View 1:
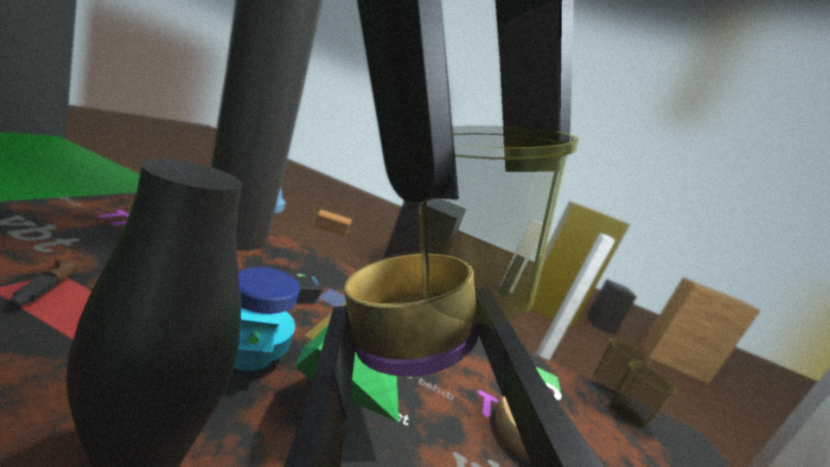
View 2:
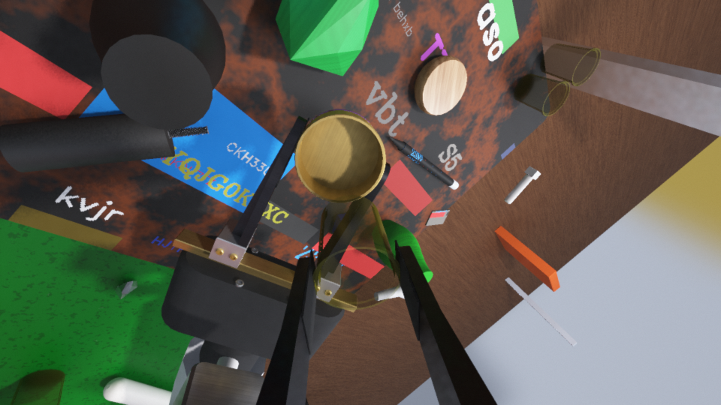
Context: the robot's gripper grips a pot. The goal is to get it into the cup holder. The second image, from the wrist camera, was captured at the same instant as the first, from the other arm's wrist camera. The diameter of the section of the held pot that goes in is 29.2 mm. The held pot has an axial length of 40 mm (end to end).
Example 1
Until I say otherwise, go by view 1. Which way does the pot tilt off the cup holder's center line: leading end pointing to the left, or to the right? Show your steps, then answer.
Leading end at (476,288)
30 mm back along its center line: (486,178)
If it were straight, that would be at (467,176)
The difference has a component of 16.3 px to the right
At about 4.25 px/mm, that's 16.3 / 4.25 = 3.8 mm
Its tail end leans asin(3.8 / 30) = 7° that way, so its leading end points to the left
Answer: left
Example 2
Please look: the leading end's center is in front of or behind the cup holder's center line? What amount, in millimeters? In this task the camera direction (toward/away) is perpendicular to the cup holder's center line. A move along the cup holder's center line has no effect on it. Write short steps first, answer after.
View 1: leading end at (476,288), cup holder at (408,275)
View 2: leading end at (350,219), cup holder at (340,161)
Let g be the gap along the axis, d the offset away from view 1's camera, and s the offset to the right in view 1
s ≈ 19.8 mm
In view 1 it looks -6.1 mm out along the axis: 0.93 g + 0.37 d - 0.03 s = -6.1
In view 2 it looks 29.1 mm out along the axis: 0.26 g - 0.78 d + 0.57 s = 29.1
Solving: g = 2.8 mm, d = -21.9 mm
Answer: in front, 21.9 mm
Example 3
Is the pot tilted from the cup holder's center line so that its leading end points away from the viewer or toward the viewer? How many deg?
away, 8 deg
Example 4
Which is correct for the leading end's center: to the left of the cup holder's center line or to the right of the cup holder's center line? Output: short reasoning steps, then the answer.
Leading end at (476,288), cup holder at (408,275)
Gap along the axis ≈ 2.9 mm
Pushed straight in, it lands at (477,298)
Its miss has a component of 65.7 px to the right
Scale that way ≈ 3.32 px/mm
Offset = 65.7 / 3.32 = 19.8 mm
Answer: right
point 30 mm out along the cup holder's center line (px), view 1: (395,186)
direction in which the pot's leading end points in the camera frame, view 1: [0.00, 0.92, 0.40]
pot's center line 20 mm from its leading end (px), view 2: (353,246)
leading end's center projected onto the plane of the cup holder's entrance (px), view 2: (350,217)
